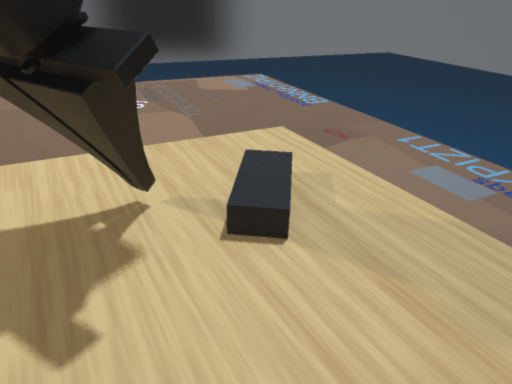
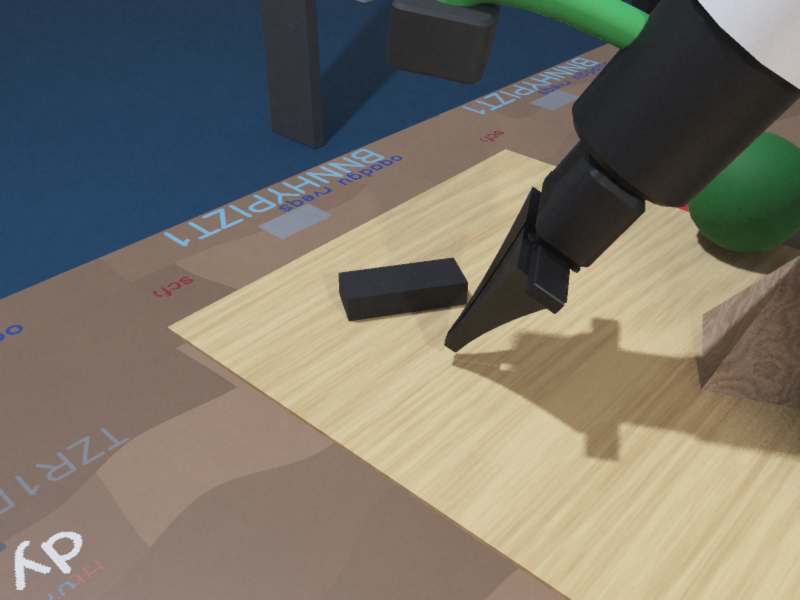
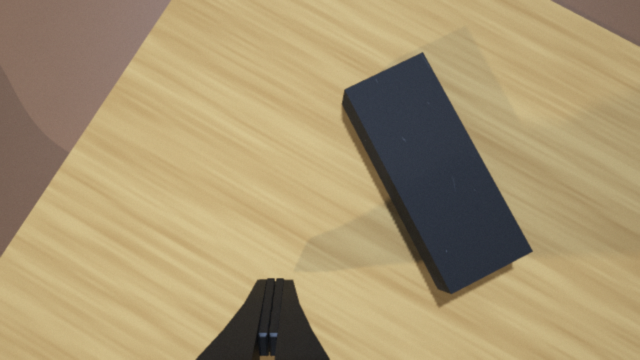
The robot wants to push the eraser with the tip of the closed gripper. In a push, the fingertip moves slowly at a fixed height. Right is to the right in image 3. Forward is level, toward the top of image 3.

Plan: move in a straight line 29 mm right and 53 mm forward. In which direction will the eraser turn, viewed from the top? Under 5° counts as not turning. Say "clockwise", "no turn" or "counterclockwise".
clockwise

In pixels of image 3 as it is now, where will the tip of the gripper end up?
(384, 94)

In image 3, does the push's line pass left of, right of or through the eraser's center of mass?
Left of it
